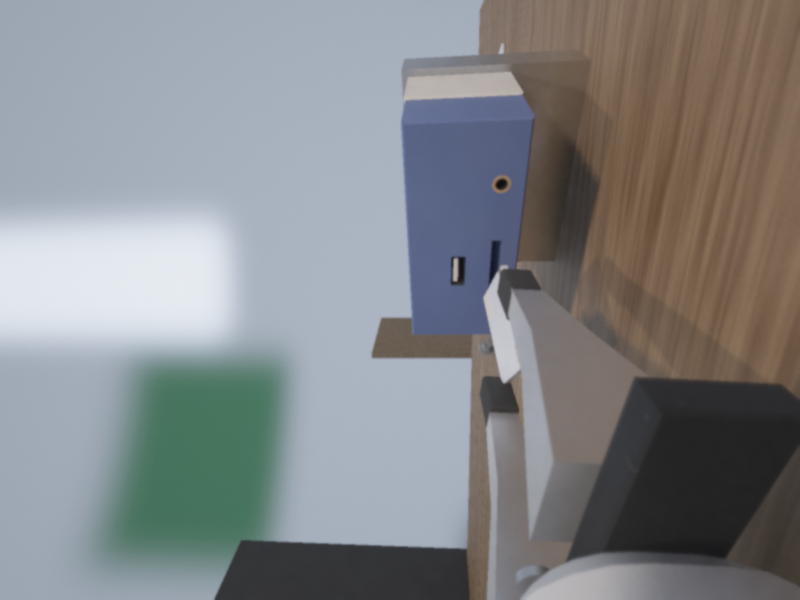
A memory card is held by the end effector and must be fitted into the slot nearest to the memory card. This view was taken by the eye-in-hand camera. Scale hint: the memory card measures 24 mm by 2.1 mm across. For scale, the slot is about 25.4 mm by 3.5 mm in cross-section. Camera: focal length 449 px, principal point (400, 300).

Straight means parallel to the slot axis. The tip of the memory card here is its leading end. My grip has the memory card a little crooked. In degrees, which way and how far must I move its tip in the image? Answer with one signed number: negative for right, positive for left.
-2°
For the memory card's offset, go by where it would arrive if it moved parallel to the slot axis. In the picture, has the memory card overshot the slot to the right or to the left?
It has overshot to the left.
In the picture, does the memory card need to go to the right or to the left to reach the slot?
It needs to go to the right.
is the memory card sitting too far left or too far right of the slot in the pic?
too far left
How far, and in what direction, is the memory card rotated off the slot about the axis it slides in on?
6 degrees clockwise
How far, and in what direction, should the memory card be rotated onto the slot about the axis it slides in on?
6 degrees counterclockwise
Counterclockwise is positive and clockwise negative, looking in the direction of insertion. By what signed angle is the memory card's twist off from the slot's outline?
-6°
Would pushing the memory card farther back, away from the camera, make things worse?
No
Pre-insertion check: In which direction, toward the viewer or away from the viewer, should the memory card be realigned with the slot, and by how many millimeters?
Away from the viewer, 4 mm
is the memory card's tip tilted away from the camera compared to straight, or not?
no
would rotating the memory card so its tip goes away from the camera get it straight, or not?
yes
